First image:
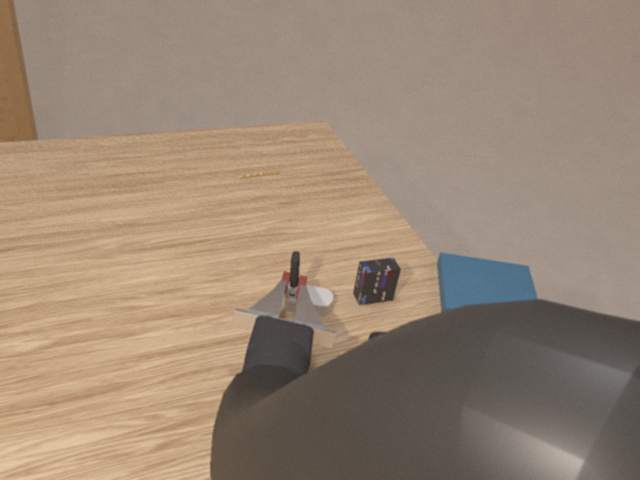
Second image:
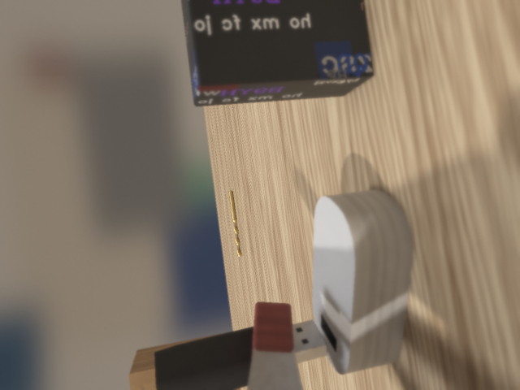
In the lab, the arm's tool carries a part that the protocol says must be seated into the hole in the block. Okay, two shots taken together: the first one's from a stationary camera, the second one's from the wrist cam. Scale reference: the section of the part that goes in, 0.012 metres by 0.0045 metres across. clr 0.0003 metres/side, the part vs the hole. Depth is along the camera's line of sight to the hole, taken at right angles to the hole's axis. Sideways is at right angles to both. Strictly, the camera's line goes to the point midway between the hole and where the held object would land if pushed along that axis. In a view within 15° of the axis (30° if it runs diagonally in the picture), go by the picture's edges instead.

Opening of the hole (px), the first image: (292,291)
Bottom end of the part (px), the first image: (293,290)
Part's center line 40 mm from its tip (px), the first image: (295,262)
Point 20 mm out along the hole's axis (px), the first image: (294,278)
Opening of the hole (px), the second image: (328,332)
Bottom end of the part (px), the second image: (319,336)
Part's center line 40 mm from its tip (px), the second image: (190,370)
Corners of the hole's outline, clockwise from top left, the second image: (321,313), (336,339), (336,353), (321,326)
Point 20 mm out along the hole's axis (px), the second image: (267,345)
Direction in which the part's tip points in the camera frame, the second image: [0.96, -0.17, 0.22]
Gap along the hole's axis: 4 mm
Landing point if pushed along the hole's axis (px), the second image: (331,334)
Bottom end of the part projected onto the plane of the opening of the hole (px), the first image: (293,293)
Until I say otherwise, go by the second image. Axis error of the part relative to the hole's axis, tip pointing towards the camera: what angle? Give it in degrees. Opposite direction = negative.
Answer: +1.8
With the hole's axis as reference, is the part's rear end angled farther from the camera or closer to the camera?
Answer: Farther
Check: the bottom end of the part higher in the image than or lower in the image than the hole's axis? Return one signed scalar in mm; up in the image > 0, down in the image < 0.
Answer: -1
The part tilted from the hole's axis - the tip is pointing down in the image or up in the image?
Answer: Up
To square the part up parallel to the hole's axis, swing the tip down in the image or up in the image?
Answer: Down
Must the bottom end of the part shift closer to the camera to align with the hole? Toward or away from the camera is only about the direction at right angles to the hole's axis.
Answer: No
